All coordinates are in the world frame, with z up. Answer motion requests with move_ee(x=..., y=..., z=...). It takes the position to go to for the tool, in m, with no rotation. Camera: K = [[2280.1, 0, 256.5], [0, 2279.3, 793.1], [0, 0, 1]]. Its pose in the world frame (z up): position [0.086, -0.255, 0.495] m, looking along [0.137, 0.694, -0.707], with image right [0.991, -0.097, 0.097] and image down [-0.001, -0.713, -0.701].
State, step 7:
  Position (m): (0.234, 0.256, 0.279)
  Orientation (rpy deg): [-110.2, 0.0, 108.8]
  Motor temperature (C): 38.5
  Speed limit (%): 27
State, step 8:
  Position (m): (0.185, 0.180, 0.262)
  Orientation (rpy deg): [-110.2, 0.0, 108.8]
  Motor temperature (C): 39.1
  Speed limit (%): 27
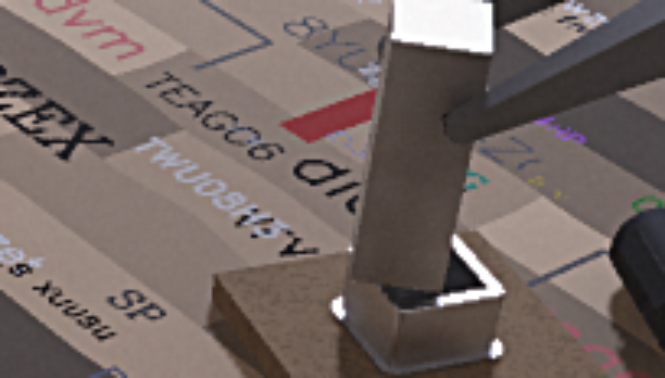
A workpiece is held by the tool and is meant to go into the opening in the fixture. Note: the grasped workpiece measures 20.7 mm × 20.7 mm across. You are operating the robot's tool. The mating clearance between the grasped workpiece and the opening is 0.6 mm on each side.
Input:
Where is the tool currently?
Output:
(0.185, 0.180, 0.262)
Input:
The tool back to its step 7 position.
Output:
move_ee(x=0.234, y=0.256, z=0.279)
